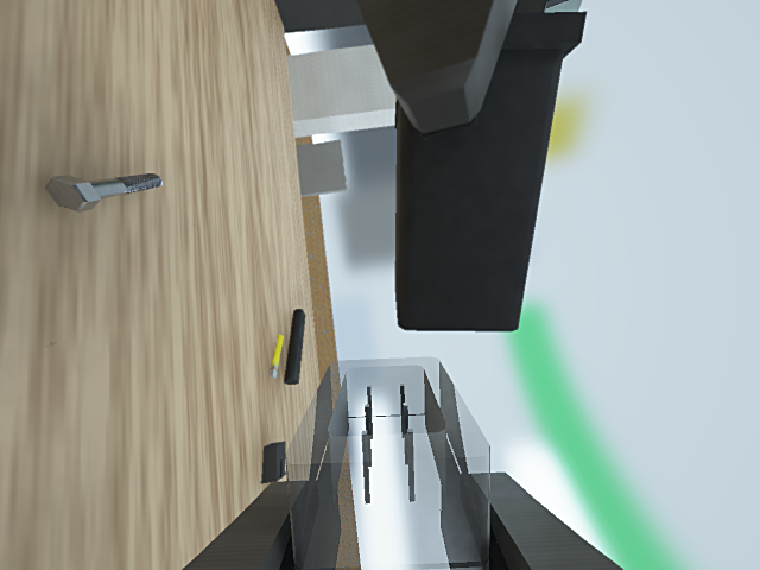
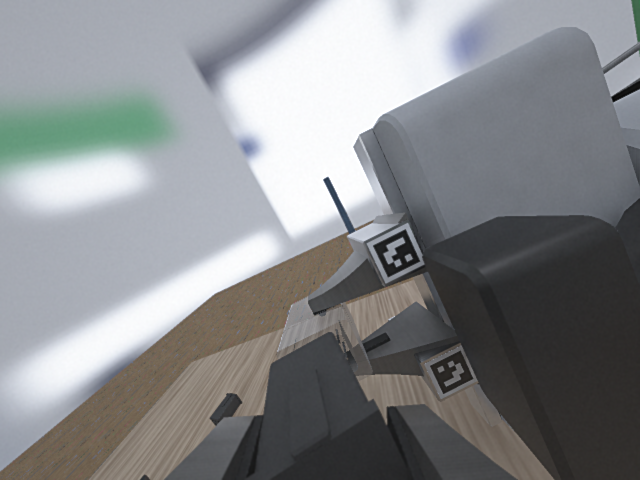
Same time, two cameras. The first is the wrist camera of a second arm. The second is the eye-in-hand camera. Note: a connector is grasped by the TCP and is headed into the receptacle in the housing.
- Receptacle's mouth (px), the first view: (385, 392)
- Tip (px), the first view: (443, 304)
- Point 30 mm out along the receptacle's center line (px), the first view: (378, 197)
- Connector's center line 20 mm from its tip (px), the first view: (453, 160)
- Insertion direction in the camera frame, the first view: [0.04, 0.99, 0.11]
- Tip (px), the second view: (312, 369)
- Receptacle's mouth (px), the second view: (325, 363)
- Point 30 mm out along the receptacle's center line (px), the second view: (331, 466)
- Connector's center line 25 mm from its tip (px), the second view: (331, 467)
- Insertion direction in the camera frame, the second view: [-0.03, -0.10, 0.99]
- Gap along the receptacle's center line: 13.7 mm
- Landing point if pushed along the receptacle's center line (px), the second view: (312, 340)
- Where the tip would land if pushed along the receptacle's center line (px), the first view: (443, 389)
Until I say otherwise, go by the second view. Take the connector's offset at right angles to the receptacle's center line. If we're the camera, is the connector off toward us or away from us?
toward us
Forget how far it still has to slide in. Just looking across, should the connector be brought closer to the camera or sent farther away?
farther away
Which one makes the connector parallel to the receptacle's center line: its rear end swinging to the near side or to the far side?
Far side
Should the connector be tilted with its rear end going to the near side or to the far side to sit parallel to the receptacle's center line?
Far side
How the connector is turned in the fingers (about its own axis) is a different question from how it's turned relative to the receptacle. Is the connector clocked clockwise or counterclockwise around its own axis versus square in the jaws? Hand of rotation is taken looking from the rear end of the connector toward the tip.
Counterclockwise
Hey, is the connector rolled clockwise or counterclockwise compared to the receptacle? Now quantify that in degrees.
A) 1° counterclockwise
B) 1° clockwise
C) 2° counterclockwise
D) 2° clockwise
D
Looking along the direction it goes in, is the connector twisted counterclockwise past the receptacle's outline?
No.
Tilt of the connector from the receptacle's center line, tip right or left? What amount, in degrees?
Left, 8°
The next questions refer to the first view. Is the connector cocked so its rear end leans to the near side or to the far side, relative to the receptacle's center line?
Near side
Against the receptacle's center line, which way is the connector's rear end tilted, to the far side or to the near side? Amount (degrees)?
Near side, 10°
